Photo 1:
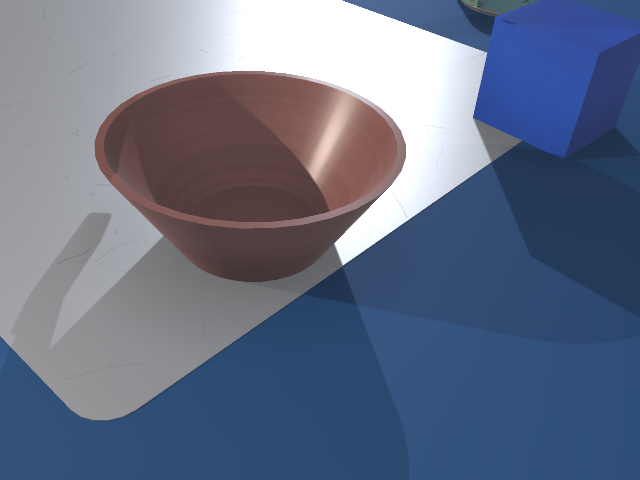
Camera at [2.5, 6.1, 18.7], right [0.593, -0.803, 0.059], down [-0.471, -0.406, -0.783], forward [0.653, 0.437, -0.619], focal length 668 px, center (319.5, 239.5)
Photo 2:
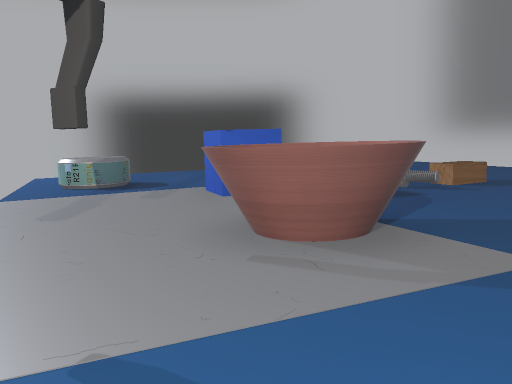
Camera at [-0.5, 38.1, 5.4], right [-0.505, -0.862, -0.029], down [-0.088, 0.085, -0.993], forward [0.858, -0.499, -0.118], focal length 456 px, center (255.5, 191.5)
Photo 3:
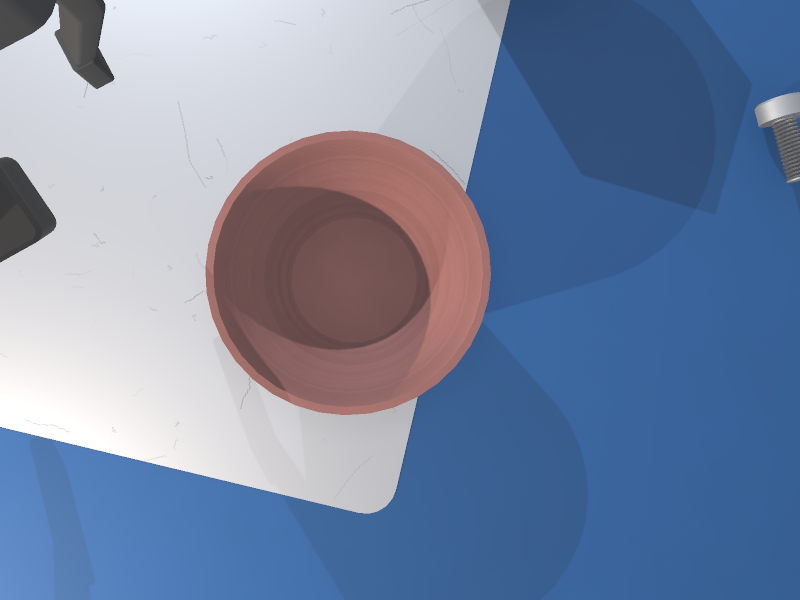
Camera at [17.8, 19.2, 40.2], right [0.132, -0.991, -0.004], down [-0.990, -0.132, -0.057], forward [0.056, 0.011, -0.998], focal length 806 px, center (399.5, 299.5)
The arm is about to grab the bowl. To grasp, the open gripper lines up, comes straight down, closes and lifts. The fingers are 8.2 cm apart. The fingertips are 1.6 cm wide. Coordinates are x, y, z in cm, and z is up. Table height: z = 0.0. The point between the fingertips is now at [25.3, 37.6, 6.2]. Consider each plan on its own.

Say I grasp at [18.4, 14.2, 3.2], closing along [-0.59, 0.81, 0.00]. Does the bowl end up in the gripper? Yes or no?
No

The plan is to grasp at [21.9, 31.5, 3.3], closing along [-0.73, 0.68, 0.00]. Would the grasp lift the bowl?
No
